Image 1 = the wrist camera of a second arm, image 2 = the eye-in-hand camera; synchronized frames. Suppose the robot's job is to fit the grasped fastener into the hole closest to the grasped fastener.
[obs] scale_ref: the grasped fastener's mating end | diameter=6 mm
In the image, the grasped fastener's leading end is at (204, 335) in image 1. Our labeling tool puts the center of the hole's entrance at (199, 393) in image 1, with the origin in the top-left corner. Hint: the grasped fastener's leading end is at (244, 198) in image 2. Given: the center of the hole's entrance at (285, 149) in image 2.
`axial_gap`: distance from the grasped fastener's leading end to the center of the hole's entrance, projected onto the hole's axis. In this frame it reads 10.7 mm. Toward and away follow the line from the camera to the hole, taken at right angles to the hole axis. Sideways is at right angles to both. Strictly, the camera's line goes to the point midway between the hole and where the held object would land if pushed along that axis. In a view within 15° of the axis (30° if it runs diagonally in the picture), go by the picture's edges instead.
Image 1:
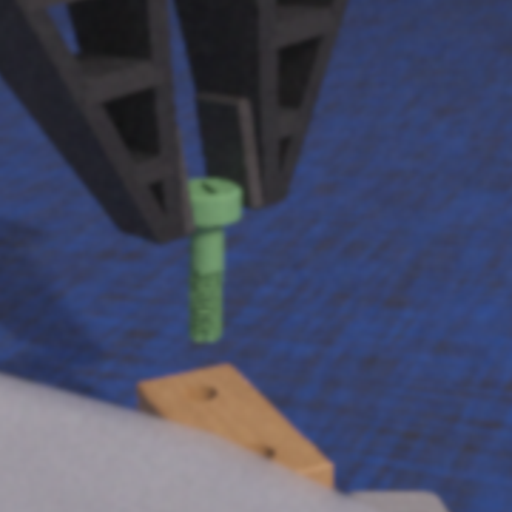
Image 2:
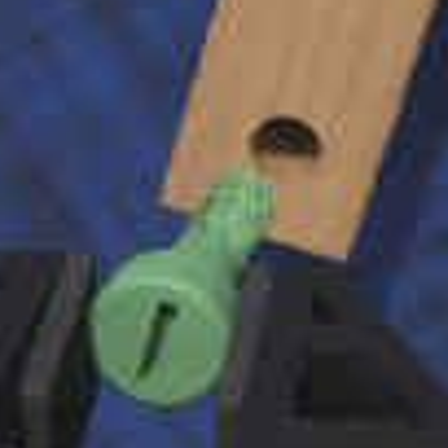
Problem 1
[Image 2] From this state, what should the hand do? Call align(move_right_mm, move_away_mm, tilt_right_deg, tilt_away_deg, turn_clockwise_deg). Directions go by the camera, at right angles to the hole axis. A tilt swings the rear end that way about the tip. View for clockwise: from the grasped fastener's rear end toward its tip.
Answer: align(1.7, -0.3, 4, 1, 0)
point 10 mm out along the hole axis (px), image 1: (196, 341)
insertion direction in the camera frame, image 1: [0.06, 0.84, 0.55]
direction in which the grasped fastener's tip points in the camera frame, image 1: [-0.01, 0.84, 0.54]
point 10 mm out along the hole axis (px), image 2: (265, 199)
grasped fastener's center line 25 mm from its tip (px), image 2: (160, 339)
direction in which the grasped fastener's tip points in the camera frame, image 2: [0.09, -0.35, 0.93]
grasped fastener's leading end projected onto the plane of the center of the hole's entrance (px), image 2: (267, 145)
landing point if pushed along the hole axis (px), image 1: (208, 391)

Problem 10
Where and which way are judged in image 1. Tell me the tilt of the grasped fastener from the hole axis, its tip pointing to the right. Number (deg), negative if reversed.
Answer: -4

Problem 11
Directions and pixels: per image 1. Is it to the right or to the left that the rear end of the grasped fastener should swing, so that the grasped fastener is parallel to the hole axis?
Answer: left
